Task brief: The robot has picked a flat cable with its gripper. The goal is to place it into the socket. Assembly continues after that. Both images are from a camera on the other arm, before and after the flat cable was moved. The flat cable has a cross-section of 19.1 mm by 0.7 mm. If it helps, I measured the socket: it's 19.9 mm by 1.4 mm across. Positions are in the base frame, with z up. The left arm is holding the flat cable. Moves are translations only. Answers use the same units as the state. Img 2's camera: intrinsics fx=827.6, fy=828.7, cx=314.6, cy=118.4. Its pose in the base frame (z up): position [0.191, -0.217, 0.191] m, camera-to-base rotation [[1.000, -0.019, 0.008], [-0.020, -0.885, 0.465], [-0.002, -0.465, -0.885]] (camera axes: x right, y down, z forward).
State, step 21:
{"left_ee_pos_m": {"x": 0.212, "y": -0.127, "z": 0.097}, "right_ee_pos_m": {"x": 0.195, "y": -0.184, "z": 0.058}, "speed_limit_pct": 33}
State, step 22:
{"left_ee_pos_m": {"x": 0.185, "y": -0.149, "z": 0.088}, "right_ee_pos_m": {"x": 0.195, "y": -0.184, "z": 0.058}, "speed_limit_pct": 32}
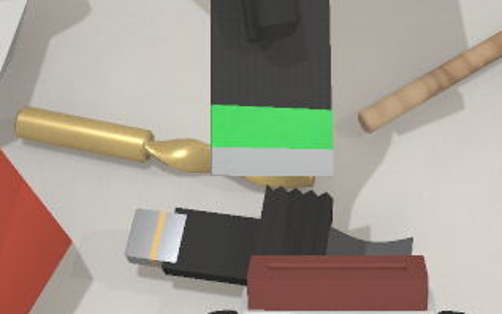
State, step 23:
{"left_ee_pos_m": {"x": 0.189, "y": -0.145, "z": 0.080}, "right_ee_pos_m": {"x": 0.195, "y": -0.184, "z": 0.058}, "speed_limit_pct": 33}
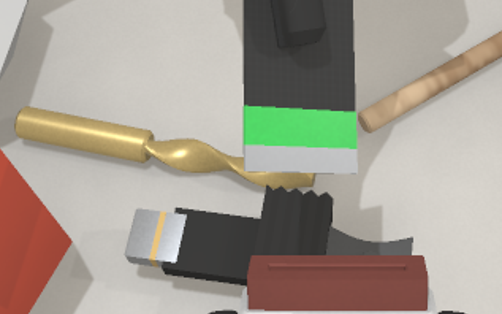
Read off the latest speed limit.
33%

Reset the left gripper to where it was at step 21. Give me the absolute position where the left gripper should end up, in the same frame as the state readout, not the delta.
{"x": 0.212, "y": -0.127, "z": 0.097}
